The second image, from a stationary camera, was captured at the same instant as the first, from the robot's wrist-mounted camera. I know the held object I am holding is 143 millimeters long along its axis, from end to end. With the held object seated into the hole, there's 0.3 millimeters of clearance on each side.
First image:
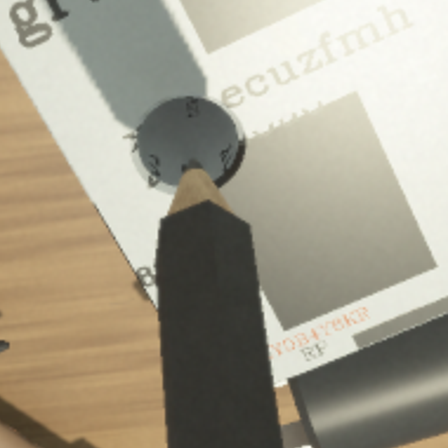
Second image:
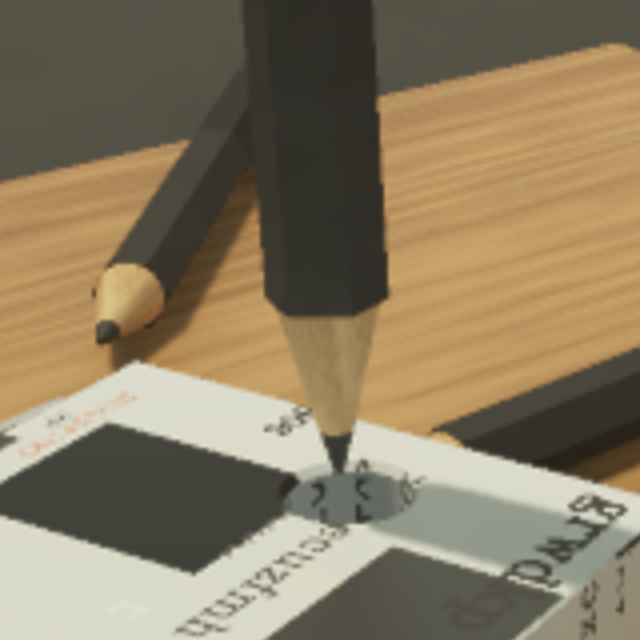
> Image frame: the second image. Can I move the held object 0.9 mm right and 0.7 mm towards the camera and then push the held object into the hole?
No. Tilt the held object's tail end 2.2 degrees towards the camera, pivoting on its leading end. Then make that move, and push it straight in.
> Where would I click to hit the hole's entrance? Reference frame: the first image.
(188, 146)
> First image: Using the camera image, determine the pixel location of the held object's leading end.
(193, 162)
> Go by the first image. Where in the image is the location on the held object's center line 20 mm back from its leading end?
(204, 261)
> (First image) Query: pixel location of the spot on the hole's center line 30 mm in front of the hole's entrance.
(203, 287)
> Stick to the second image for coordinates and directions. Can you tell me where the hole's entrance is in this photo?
(350, 491)
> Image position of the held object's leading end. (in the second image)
(339, 469)
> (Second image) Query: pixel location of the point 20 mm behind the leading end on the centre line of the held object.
(324, 262)
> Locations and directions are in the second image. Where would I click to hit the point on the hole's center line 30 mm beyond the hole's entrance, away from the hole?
(338, 180)
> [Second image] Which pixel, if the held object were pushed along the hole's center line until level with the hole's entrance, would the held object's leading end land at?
(339, 488)
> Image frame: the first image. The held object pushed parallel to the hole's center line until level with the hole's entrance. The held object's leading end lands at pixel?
(192, 154)
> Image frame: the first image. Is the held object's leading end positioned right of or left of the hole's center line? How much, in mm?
0.4 mm right
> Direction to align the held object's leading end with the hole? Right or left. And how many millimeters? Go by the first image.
0.4 mm left
